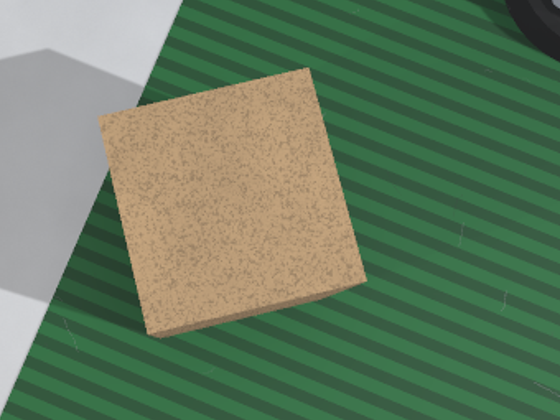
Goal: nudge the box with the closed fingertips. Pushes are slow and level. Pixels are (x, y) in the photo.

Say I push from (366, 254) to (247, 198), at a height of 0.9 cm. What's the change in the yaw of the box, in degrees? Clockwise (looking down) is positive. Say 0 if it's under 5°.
-16

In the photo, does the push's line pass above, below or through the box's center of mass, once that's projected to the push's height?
Above it

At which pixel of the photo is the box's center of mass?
(224, 220)

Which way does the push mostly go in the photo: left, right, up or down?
left
